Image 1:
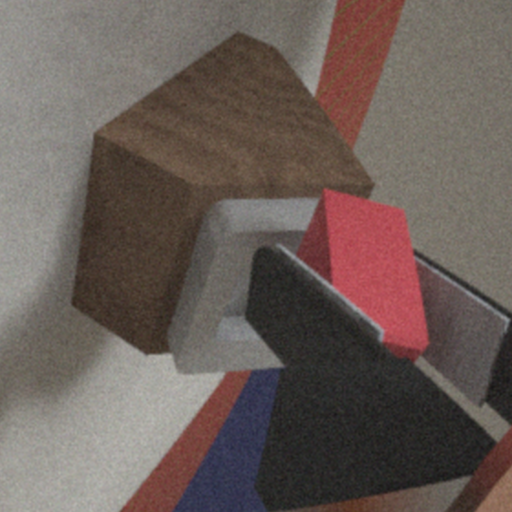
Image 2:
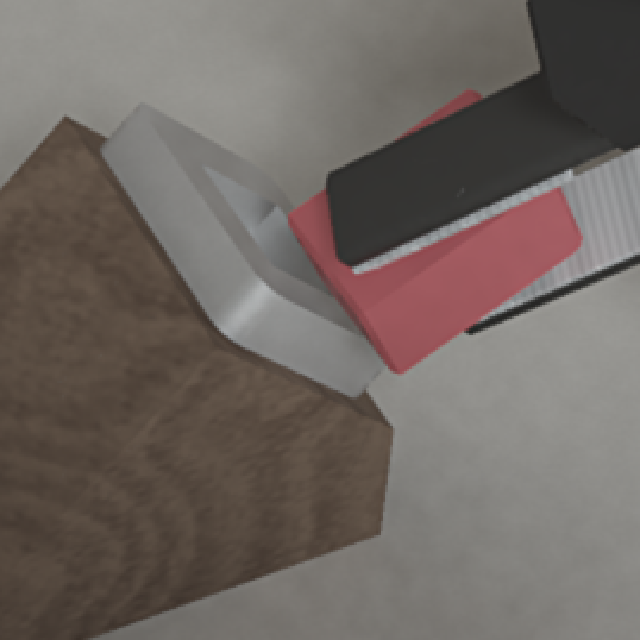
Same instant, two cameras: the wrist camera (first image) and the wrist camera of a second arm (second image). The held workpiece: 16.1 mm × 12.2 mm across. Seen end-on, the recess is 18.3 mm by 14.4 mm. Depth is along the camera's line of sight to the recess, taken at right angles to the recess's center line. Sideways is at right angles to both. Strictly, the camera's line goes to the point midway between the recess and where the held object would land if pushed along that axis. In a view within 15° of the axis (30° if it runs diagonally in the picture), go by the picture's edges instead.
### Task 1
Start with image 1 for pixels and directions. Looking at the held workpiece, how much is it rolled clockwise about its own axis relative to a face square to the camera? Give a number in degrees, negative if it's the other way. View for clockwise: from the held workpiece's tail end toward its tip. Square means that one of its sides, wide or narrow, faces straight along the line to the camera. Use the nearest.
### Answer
26
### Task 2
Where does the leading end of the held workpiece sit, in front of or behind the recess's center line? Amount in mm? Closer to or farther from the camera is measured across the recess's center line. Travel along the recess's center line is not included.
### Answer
in front, 10.5 mm
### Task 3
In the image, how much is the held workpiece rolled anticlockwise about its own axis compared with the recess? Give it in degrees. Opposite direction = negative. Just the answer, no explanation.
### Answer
0
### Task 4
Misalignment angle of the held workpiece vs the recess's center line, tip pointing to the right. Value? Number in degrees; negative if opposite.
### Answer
17
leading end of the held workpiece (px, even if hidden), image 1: (344, 238)
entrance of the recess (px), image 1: (267, 303)
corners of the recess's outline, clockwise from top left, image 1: (242, 265), (325, 261), (288, 336), (212, 342)
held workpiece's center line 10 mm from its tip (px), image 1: (349, 290)
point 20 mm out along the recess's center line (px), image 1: (307, 410)
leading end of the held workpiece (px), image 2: (339, 297)
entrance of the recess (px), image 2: (275, 234)
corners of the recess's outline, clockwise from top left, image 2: (199, 162), (277, 205), (351, 306), (273, 266)
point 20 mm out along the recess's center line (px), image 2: (395, 103)
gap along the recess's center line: 3.4 mm
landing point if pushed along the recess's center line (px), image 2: (317, 321)
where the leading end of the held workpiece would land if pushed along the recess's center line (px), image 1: (335, 222)
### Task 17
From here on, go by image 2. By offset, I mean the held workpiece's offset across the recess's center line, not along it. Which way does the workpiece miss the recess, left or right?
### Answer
right
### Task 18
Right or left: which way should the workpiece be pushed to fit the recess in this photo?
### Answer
It should be pushed to the left.
